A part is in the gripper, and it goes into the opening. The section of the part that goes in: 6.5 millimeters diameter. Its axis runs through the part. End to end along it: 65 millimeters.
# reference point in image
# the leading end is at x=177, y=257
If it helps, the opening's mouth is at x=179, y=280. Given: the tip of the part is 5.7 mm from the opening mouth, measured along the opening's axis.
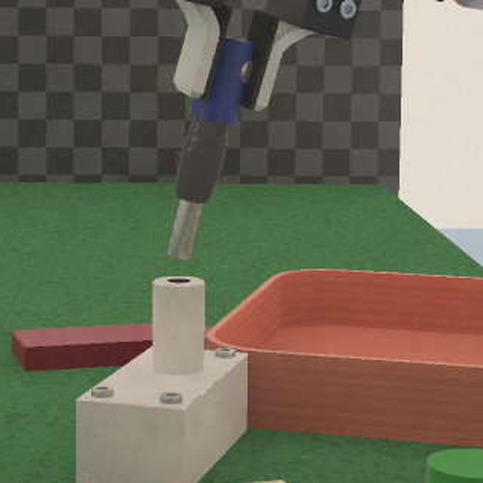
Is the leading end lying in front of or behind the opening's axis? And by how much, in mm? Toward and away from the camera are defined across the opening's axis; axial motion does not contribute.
Can't tell exactly from this view: probably between 0 mm and 10 mm behind. A closer look or another angle would help.

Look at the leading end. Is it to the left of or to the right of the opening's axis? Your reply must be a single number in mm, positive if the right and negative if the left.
0
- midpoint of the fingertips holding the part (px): x=218, y=100
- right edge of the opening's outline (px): x=190, y=280
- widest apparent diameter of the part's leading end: 22 px
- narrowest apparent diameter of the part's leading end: 4 px
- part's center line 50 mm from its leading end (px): x=219, y=88
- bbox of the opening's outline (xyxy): [167, 278, 190, 283]
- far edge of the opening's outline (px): x=179, y=278
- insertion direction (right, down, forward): [-0.01, 0.99, 0.11]
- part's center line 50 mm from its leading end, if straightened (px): x=179, y=83
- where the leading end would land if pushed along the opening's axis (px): x=177, y=276
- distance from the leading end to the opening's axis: 6 mm
